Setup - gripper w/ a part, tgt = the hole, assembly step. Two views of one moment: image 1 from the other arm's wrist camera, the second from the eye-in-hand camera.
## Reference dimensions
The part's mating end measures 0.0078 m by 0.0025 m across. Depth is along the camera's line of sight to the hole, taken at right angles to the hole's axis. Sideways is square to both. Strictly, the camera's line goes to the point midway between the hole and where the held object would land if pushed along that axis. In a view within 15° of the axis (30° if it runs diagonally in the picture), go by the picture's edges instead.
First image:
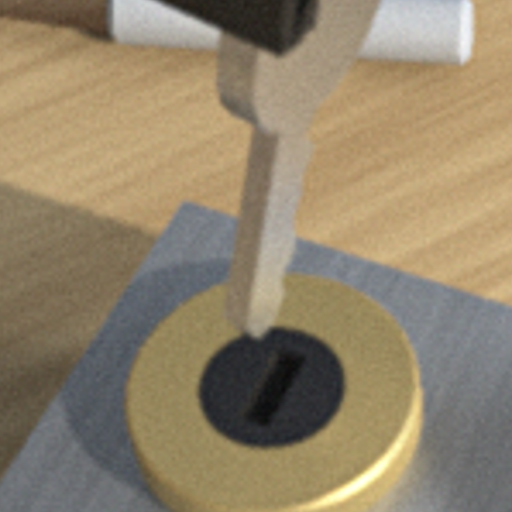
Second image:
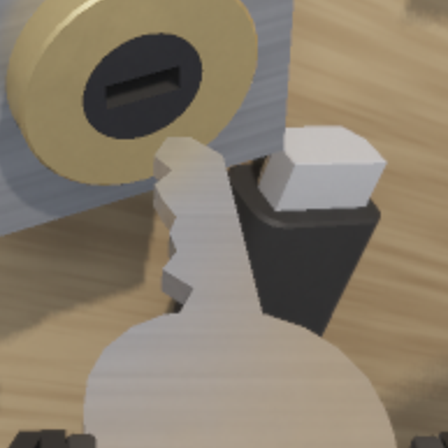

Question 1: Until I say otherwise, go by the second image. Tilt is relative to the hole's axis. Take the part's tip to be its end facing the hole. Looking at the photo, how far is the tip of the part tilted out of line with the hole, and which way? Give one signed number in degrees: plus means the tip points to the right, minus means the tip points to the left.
14°

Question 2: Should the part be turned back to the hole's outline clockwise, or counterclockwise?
counterclockwise

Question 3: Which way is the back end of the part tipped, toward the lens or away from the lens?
Toward the lens

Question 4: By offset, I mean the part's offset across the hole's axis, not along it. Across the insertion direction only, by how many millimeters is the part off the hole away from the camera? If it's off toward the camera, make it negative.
+1 mm

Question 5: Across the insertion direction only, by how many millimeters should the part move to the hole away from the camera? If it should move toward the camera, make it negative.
-1 mm
